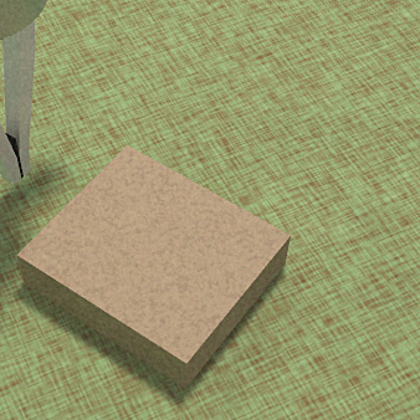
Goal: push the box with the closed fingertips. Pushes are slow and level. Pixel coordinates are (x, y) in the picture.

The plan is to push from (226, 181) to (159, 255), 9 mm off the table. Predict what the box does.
It slides along with almost no turn.
